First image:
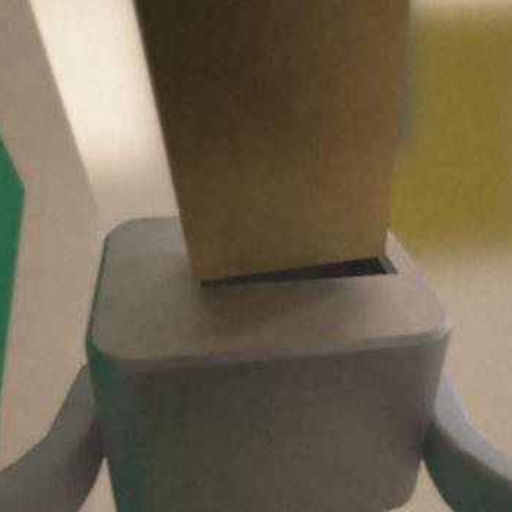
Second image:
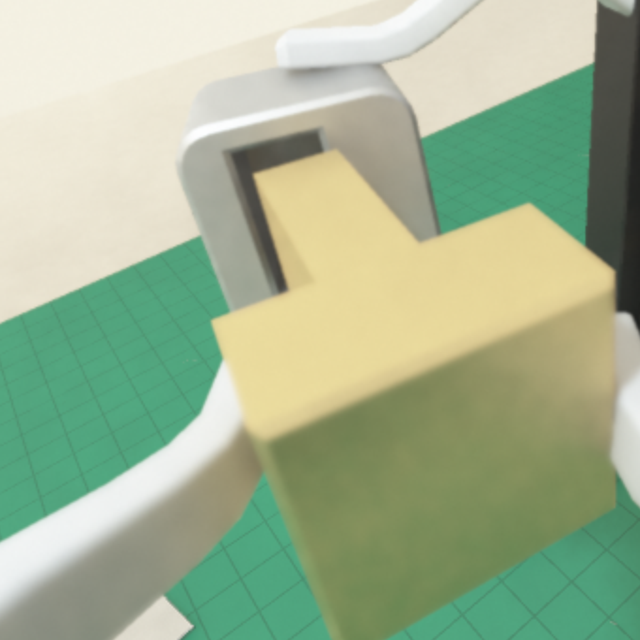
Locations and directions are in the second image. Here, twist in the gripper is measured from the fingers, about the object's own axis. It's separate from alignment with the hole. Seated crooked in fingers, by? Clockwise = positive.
-8°
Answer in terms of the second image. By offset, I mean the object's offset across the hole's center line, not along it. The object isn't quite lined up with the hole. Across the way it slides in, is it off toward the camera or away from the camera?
away
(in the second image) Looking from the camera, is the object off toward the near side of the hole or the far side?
Far side
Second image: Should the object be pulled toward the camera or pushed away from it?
pulled
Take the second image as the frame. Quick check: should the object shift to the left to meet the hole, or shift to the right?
It should shift to the left.
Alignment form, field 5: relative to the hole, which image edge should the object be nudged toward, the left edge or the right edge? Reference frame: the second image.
Left edge
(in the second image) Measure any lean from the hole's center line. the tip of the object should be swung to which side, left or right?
right
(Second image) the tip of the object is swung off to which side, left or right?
left
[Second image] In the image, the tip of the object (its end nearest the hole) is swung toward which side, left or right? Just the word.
left
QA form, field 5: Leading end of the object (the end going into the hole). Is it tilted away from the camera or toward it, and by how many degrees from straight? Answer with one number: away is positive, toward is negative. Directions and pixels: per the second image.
-5°
